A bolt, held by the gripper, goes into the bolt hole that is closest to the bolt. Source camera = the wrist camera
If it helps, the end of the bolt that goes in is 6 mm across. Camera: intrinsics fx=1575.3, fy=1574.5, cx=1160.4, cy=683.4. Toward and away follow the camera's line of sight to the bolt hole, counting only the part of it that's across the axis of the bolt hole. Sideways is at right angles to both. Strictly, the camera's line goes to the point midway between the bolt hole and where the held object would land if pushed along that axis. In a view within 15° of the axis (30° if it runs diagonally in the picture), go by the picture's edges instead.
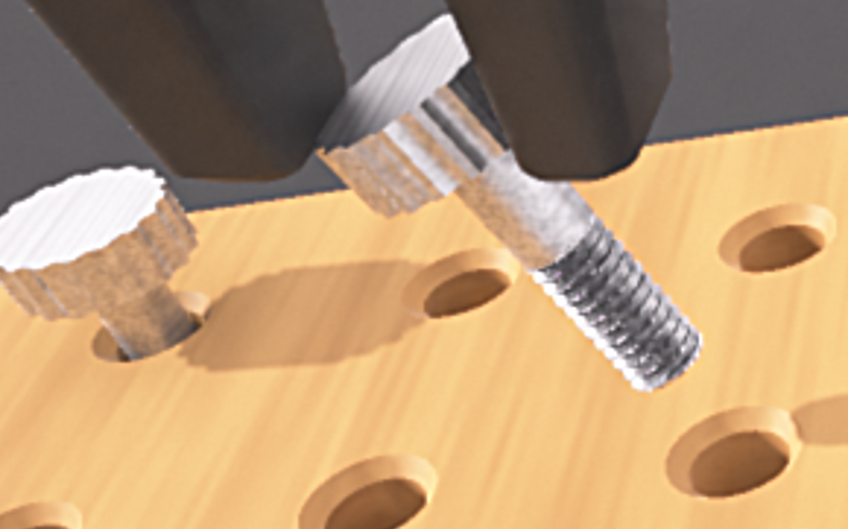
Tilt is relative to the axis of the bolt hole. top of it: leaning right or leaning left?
left
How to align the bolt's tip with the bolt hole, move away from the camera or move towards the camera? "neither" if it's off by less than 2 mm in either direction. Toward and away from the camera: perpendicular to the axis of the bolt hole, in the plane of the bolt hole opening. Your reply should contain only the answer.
towards
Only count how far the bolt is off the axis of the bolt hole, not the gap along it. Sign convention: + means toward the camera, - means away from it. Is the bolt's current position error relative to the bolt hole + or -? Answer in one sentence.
The error is -.
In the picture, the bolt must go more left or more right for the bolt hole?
More right
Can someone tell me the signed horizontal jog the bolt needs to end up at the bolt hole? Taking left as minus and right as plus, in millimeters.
+1.6 mm
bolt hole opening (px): (734, 450)
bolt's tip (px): (670, 363)
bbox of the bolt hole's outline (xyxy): [682, 416, 785, 486]
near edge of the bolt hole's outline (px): (747, 480)
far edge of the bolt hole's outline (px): (721, 422)
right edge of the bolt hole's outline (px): (783, 431)
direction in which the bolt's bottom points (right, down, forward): [0.44, 0.59, 0.68]
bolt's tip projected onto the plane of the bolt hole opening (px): (699, 426)
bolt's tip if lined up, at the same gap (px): (706, 386)
